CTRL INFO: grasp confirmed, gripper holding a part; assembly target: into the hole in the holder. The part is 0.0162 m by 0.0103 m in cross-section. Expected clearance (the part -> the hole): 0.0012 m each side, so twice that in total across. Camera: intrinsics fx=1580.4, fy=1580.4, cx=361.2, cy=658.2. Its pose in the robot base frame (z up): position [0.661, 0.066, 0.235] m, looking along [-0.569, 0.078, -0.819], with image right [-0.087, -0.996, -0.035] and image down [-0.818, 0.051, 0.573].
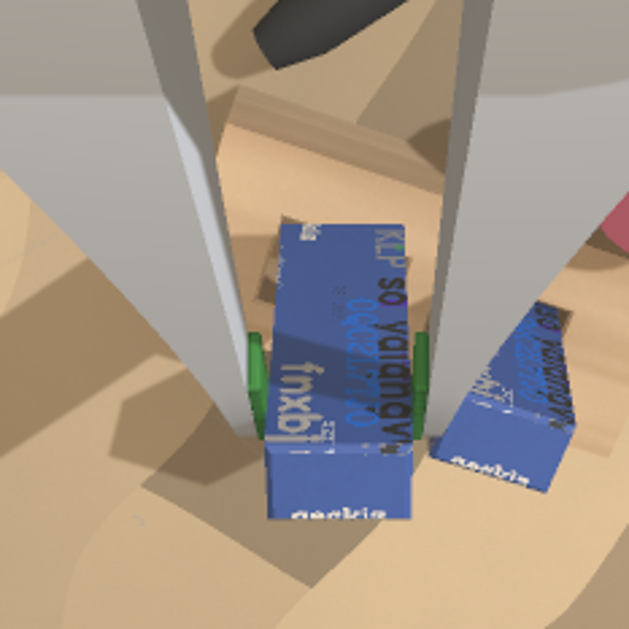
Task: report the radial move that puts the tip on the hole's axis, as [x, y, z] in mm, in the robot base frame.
[-7.5, 2.8, 0.0]
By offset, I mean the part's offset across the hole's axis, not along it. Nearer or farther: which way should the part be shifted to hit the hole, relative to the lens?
Farther
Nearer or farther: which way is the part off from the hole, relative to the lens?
Nearer
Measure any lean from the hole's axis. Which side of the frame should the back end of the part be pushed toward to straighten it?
Left
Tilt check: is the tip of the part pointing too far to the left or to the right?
left
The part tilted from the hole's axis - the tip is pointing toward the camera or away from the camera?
toward
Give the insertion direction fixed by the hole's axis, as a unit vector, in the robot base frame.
[0.00, 0.00, -1.00]
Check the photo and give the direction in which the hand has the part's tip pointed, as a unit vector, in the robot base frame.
[0.14, 0.02, -0.99]
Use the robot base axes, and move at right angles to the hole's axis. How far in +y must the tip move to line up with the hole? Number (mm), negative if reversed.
2.8
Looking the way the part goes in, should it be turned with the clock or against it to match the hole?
With it
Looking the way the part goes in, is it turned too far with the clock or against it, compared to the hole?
Against it
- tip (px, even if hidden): (343, 256)
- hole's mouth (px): (331, 280)
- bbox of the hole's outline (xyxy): [256, 218, 408, 340]
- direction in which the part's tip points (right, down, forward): [0.00, -0.68, 0.73]
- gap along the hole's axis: 10.7 mm
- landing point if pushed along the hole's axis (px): (346, 228)
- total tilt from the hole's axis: 8°
